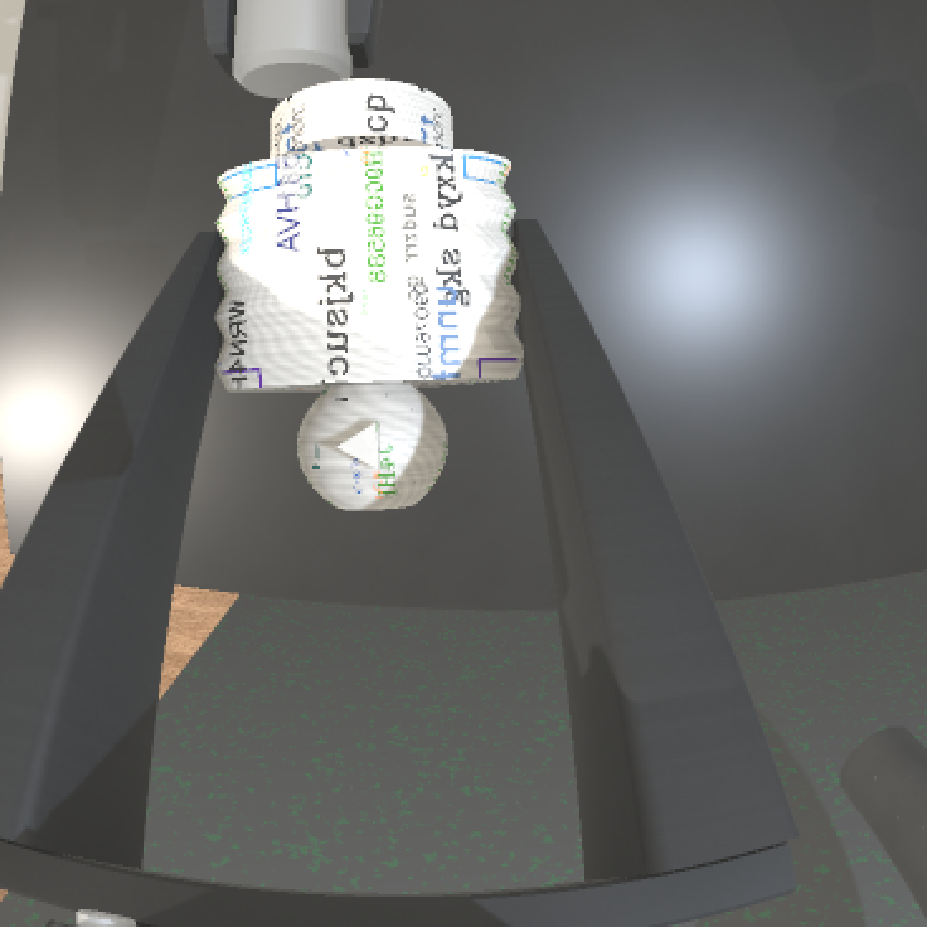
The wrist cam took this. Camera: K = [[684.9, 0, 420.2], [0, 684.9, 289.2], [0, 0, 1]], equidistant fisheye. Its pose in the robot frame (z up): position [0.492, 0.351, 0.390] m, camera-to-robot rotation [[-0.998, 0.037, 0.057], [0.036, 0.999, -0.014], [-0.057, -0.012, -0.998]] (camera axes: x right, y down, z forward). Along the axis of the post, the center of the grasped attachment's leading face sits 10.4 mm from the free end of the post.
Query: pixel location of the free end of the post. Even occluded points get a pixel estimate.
(291, 82)
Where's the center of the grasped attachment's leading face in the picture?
(361, 121)
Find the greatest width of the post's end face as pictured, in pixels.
99 px
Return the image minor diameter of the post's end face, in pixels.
37 px
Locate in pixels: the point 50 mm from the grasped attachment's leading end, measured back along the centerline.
(369, 374)
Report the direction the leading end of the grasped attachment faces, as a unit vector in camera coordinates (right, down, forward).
[-0.05, -0.98, 0.19]
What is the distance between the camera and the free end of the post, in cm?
14.6 cm
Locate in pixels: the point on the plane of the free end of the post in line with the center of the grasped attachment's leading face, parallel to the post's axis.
(360, 73)
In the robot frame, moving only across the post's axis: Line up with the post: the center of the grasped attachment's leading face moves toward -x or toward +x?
+x
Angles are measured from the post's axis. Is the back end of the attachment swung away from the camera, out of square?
No
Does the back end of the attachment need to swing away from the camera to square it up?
Yes
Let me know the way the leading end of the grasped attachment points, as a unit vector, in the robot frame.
[0.02, -0.98, -0.18]
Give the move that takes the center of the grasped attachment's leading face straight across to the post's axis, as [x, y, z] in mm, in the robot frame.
[14.9, 0.1, -1.9]
